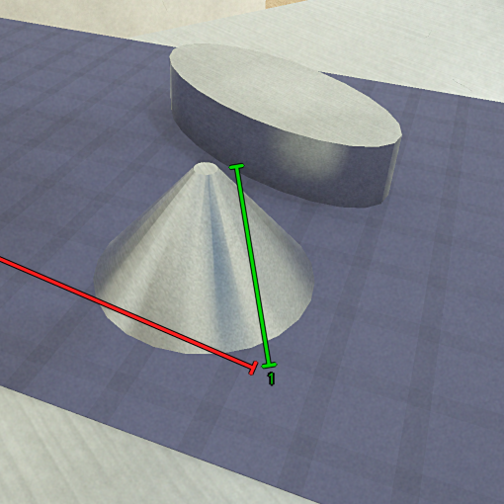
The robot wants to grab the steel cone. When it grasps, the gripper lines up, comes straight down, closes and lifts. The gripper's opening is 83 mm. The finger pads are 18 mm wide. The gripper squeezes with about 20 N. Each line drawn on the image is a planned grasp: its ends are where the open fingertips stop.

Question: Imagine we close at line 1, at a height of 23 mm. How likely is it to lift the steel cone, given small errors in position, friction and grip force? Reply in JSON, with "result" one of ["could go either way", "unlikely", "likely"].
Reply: {"result": "unlikely"}
